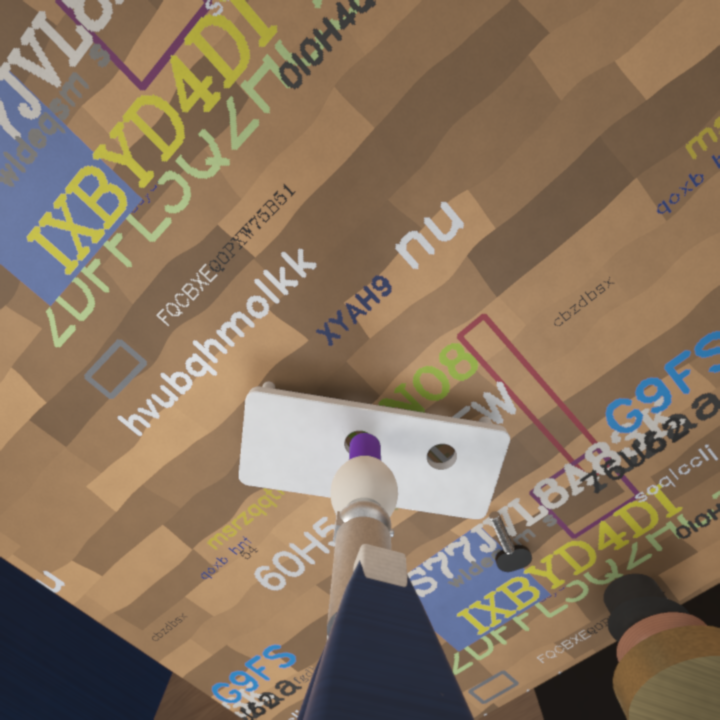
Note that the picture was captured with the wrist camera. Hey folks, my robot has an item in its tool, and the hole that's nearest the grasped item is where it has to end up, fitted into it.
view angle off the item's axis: 31 deg
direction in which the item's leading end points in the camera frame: [0.01, -0.35, 0.94]
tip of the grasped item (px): (365, 445)
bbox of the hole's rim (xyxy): [344, 430, 374, 457]
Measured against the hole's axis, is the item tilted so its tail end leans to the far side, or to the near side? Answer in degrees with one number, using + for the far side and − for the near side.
0
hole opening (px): (359, 444)
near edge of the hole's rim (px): (359, 430)
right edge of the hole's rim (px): (374, 444)
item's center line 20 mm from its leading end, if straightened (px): (364, 477)
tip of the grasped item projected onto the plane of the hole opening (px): (365, 437)
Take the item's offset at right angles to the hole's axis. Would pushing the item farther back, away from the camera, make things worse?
No
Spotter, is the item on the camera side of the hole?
Yes
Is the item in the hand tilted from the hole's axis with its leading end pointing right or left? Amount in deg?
0 deg
